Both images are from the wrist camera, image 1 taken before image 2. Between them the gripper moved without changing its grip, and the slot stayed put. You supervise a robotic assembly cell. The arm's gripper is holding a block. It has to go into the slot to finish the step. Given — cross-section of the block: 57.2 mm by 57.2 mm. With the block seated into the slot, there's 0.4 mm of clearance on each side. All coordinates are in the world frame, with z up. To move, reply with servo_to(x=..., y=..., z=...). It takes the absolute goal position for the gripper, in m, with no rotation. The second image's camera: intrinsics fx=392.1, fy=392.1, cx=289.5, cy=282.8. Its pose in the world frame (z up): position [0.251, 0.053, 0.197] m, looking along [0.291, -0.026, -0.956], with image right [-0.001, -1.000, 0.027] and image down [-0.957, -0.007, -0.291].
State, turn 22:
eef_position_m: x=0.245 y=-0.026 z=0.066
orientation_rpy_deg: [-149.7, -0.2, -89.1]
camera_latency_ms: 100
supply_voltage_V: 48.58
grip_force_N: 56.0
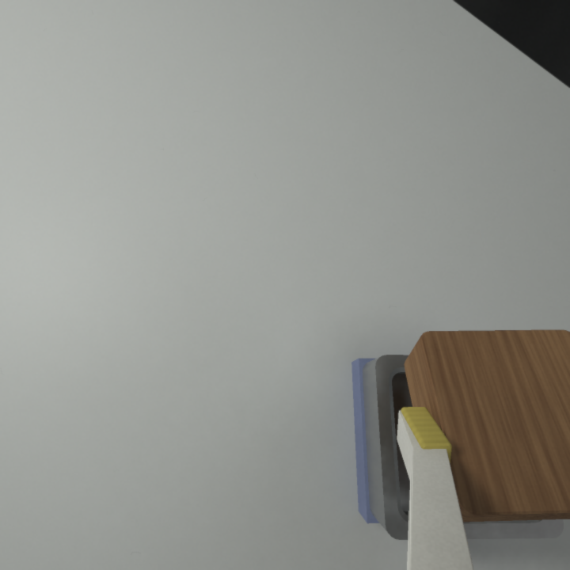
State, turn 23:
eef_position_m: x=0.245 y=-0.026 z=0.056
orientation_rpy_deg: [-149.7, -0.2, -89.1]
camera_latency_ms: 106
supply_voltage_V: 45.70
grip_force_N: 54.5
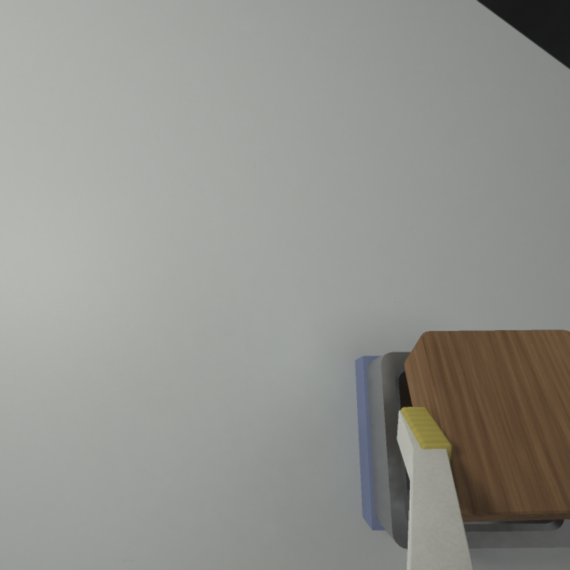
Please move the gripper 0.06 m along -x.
servo_to(x=0.185, y=-0.026, z=0.056)
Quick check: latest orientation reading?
[-149.7, -0.2, -89.1]
